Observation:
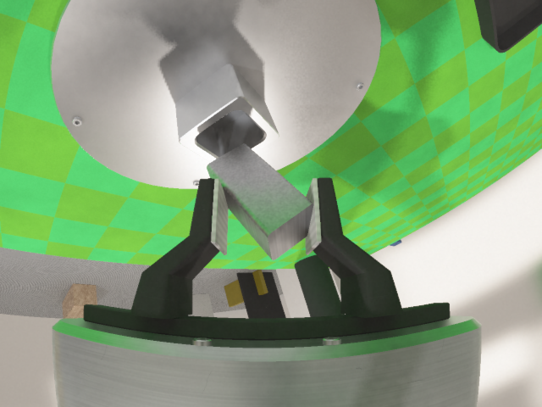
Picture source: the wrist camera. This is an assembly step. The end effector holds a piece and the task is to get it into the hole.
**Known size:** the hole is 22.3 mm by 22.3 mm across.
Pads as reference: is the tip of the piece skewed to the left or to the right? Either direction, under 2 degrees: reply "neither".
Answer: Left

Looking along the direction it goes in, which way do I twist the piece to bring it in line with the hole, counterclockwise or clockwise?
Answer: Twist it 28.6° counterclockwise.

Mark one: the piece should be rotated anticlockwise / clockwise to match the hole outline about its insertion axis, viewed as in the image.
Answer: anticlockwise

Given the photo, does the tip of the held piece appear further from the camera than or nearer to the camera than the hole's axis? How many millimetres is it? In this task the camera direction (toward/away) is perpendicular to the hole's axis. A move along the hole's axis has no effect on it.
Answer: Further, 4.7 mm

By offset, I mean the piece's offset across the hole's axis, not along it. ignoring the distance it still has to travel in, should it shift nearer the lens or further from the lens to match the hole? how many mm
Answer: nearer the lens, 4.7 mm

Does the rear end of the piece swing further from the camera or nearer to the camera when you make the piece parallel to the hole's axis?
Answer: Further

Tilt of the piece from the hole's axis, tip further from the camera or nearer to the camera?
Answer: Further

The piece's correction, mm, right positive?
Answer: 3.5 mm

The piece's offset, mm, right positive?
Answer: -3.5 mm

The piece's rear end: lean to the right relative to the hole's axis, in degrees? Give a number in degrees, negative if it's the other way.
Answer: 21.4

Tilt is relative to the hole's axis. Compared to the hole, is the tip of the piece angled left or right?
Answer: Left.

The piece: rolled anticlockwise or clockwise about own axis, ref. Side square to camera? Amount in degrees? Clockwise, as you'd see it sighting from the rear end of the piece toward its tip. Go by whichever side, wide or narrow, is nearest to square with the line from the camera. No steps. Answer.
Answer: Clockwise, 19.6 degrees

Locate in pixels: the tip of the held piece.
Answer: [230, 170]

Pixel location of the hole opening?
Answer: [231, 138]

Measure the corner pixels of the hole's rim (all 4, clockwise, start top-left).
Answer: [192, 140], [238, 108], [268, 137], [226, 163]

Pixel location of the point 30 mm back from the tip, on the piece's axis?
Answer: [278, 219]

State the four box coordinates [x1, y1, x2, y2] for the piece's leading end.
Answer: [205, 142, 252, 196]

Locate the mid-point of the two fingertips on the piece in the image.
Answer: [266, 191]

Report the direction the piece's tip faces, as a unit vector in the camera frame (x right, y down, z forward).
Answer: [-0.60, -0.61, 0.53]

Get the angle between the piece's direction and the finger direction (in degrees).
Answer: 41.3 degrees

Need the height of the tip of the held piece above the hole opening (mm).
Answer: 11.6 mm

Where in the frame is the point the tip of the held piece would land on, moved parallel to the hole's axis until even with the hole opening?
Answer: [225, 148]
